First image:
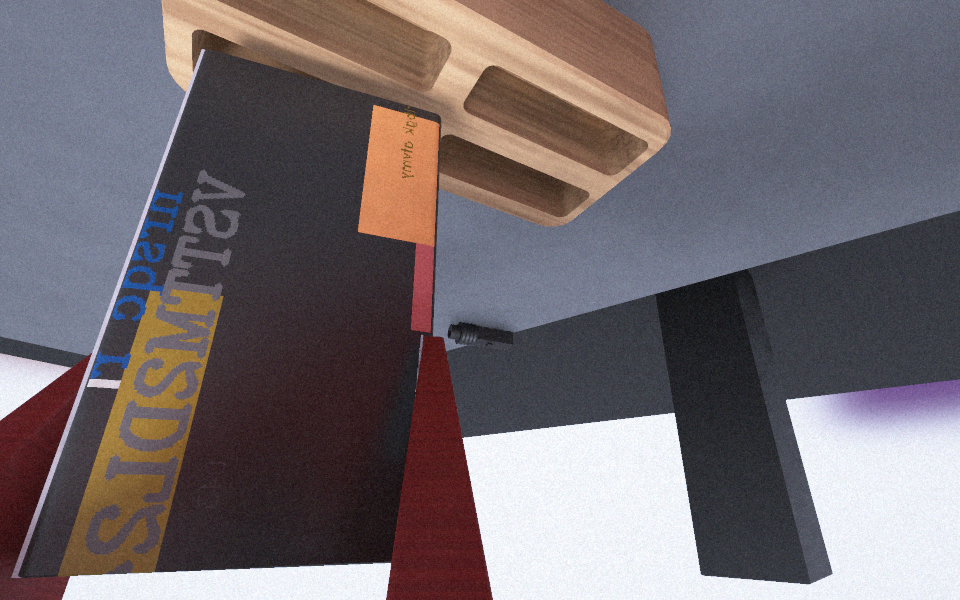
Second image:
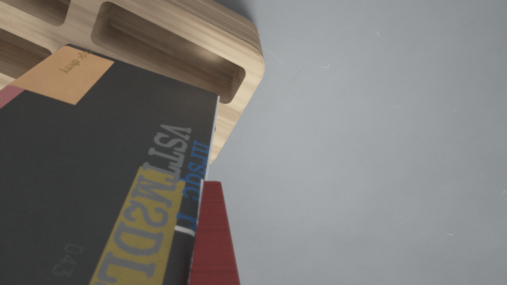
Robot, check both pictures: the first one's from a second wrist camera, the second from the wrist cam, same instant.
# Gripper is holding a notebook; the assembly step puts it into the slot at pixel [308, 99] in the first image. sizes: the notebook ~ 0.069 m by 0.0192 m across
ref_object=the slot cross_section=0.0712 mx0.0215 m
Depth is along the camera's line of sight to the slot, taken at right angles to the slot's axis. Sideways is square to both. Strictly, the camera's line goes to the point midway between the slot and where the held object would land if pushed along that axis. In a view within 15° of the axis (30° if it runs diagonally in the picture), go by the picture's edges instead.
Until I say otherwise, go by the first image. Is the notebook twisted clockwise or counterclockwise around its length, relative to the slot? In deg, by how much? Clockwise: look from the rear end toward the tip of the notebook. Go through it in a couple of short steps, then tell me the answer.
Across its tip, its midline runs from (206, 74) to (435, 135)
Matched to the slot, that would run from (205, 61) to (430, 144)
So it's rolled about 8° counterclockwise
Final answer: Counterclockwise, 8°

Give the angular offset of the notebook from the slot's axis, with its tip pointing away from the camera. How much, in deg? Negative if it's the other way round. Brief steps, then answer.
If it were straight, the notebook would be seen about 44° from end-on
It's seen about 45° from end-on
Its rear end leans 45 - 44 = 1° farther from the camera, so its tip points closer to the camera
Final answer: -1

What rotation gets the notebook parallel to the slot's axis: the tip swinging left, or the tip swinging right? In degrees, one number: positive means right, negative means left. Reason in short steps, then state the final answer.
Tip at (329, 107)
50 mm back along its center line: (305, 244)
If it were straight, that would be at (298, 241)
The difference has a component of 8.0 px right
At about 4.02 px/mm, that's 8.0 / 4.02 = 2.0 mm
Its rear end leans asin(2.0 / 50) = 2° that way, so its tip points left
Final answer: 2

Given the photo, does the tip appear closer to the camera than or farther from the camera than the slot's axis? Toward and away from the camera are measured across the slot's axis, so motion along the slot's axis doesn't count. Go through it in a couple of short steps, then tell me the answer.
The first image: tip at (329, 107), slot at (308, 99)
The second image: tip at (140, 88), slot at (170, 56)
Let g be the gap along the axis, d the offset away from the first image's camera, and s the offset to the right in the first image
s ≈ 6.8 mm
In the first image it looks -0.4 mm out along the axis: 0.7 g + 0.71 d - 0.02 s = -0.4
In the second image it looks 18.4 mm out along the axis: 0.35 g - 0.94 d - 0.02 s = 18.4
Solving: g = 14.2 mm, d = -14.4 mm
Final answer: Closer

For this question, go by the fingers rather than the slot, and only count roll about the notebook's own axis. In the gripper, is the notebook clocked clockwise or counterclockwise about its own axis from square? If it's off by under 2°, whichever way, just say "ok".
Clockwise
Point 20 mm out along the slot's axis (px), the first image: (296, 142)
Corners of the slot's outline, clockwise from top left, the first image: (191, 24), (415, 118), (395, 156), (192, 79)
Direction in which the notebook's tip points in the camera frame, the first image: [0.00, -0.91, 0.42]
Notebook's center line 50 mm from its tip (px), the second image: (106, 142)
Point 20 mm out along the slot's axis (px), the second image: (164, 71)
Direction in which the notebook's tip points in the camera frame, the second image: [-0.01, -0.49, 0.87]
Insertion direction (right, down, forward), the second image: [-0.04, -0.52, 0.86]
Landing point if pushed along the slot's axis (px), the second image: (146, 76)
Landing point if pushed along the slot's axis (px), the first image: (337, 76)

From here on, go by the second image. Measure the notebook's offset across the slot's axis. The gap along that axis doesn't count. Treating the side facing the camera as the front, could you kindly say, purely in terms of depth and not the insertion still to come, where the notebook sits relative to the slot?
Behind it

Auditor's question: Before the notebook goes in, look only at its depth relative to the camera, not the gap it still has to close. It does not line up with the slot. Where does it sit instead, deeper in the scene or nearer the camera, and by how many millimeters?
Deeper in the scene, 14.6 mm
